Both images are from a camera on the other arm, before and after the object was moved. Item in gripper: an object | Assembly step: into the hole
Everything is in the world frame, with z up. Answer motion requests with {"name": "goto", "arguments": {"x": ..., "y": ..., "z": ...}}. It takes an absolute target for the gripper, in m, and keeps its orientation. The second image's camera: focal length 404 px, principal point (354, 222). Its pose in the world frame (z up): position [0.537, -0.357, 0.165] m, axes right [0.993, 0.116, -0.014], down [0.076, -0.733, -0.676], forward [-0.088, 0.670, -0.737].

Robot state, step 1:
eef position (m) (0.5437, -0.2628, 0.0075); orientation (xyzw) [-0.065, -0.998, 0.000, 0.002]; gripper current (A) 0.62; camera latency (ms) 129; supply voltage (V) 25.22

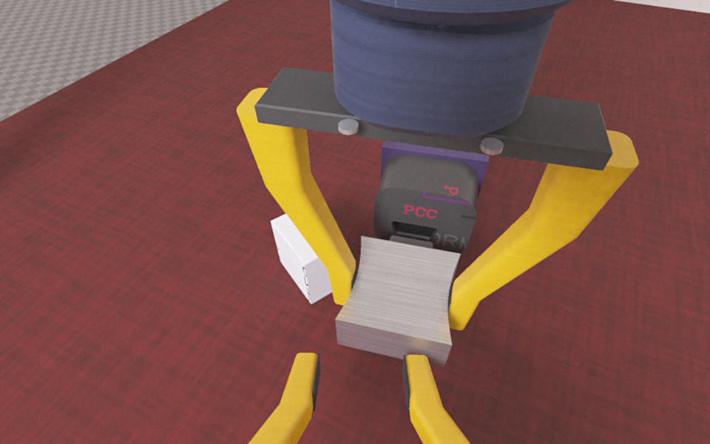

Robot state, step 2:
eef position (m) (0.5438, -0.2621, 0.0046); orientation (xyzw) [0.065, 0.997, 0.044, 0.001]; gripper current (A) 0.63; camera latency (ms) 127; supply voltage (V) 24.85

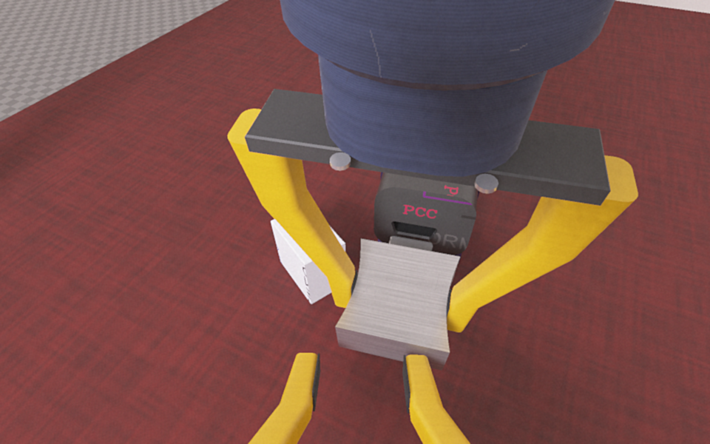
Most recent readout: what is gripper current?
0.63 A

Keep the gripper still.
{"name": "goto", "arguments": {"x": 0.5438, "y": -0.2621, "z": 0.0046}}
